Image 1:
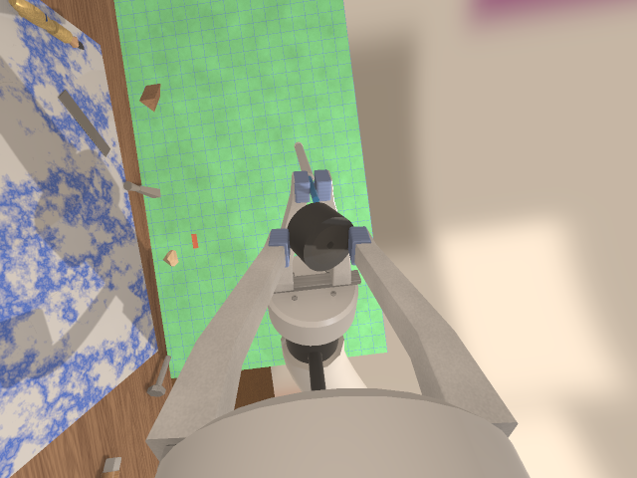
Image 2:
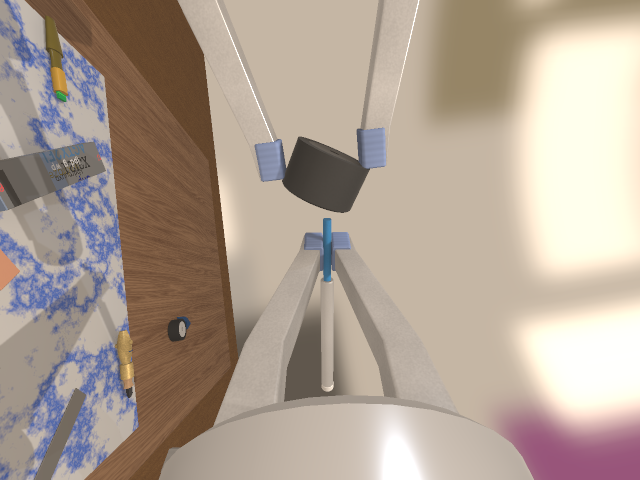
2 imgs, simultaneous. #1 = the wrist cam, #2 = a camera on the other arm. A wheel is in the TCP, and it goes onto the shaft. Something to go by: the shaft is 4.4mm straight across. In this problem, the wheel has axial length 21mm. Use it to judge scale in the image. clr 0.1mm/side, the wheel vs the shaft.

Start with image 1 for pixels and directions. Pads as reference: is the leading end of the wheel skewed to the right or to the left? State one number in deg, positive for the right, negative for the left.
-30

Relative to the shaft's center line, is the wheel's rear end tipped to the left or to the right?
Right

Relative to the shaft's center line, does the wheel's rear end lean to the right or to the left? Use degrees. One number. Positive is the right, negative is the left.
+23

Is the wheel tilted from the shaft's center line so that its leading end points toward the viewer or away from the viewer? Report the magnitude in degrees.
6° toward

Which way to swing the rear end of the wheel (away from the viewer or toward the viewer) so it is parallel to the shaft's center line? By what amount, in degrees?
6° toward

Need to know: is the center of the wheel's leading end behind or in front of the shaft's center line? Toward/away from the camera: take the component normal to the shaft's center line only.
Behind

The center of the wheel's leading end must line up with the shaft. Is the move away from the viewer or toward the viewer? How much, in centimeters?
0.94 cm toward
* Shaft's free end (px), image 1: (315, 200)
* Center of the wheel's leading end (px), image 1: (310, 228)
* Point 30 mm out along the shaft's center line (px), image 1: (323, 224)
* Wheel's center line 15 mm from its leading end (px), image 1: (324, 240)
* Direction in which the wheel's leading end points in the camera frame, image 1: [-0.53, -0.47, 0.71]
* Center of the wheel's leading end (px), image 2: (316, 195)
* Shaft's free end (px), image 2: (327, 219)
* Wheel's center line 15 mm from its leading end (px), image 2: (329, 165)
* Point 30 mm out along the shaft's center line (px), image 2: (326, 159)
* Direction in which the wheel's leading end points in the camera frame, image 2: [-0.39, 0.85, 0.37]
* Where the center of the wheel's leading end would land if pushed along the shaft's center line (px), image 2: (316, 226)
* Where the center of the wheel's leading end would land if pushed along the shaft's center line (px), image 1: (307, 216)

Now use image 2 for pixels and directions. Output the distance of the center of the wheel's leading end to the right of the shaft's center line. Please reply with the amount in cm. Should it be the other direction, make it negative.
-0.51
